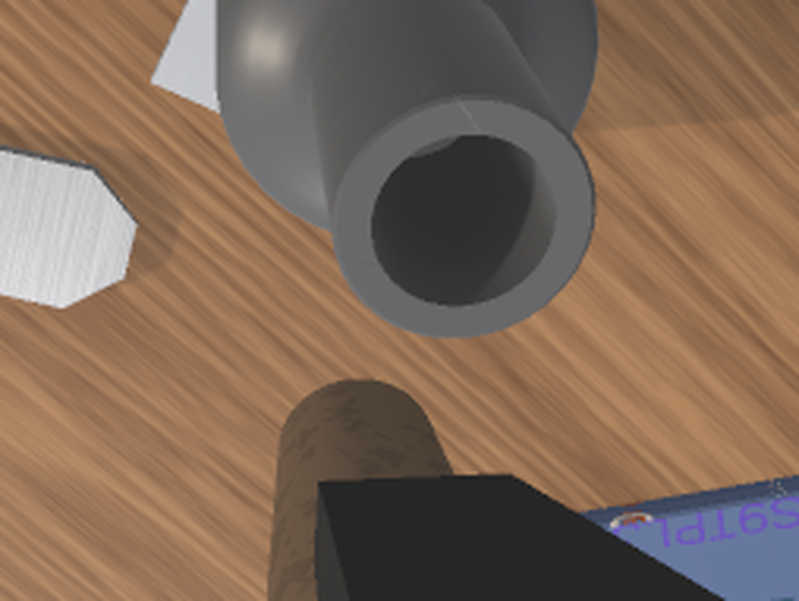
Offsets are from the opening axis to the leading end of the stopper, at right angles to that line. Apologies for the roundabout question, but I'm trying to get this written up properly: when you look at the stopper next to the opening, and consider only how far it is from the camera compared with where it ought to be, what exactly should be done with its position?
Move it closer to the camera
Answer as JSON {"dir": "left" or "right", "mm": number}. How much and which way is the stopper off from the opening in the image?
{"dir": "left", "mm": 13.1}
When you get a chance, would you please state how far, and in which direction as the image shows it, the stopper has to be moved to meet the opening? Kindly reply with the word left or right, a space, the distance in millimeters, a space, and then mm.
right 13.1 mm
